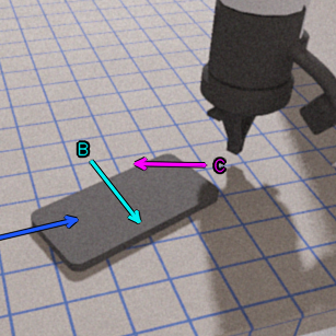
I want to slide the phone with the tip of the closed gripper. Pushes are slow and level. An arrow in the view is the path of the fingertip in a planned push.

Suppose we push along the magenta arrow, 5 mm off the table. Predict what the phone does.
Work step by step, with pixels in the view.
The push goes from (204, 165) to (136, 163).
In the view, it goes mostly left.
The center of mass is at (127, 206).
The push's line passes above the center of mass.
Pushing left, above the center of mass, turns it counterclockwise.
Answer: It slides, and turns counterclockwise by about 25° (seen from above).
